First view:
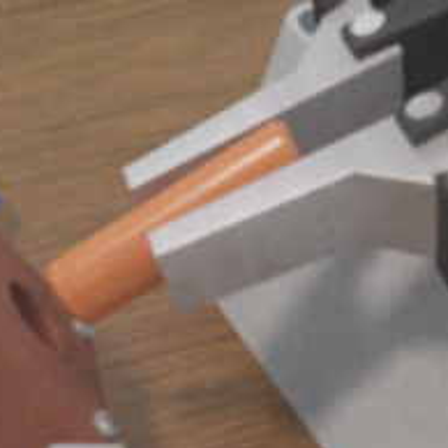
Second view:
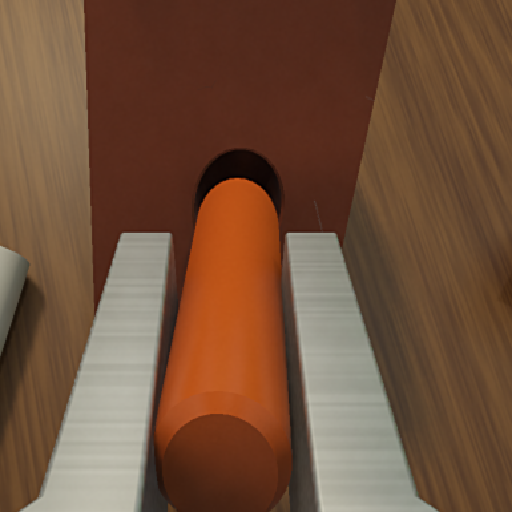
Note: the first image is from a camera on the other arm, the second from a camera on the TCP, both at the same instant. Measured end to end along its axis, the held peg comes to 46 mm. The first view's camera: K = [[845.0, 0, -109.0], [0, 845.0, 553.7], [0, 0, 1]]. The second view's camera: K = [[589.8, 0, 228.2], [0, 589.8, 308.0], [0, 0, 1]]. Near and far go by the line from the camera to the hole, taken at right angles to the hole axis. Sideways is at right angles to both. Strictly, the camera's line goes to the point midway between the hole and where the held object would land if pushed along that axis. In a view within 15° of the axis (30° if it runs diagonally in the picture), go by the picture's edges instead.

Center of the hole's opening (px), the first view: (36, 316)
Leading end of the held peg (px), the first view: (66, 298)
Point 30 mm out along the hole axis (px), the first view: (170, 226)
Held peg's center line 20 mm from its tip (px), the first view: (159, 241)
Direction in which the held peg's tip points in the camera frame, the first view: [-0.75, 0.36, 0.56]
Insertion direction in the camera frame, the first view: [-0.73, 0.40, 0.56]
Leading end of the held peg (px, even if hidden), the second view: (237, 229)
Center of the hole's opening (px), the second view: (237, 208)
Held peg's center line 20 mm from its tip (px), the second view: (232, 305)
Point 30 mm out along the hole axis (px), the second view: (238, 312)
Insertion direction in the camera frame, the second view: [0.01, -0.54, 0.84]
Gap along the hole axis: 7.0 mm
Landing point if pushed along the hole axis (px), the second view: (237, 211)
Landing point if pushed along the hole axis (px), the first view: (37, 317)

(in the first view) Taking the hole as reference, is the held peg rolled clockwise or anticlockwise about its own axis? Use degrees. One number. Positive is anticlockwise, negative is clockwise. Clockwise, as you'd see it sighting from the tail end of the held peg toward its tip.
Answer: 5

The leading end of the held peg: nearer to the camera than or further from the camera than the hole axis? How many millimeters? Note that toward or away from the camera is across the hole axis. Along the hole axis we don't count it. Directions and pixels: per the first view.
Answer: 0.3 mm further

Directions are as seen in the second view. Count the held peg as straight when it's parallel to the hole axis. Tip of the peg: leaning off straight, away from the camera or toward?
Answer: Toward

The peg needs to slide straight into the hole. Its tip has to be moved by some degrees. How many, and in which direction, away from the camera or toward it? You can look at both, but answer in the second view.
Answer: 2 degrees, away from the camera.
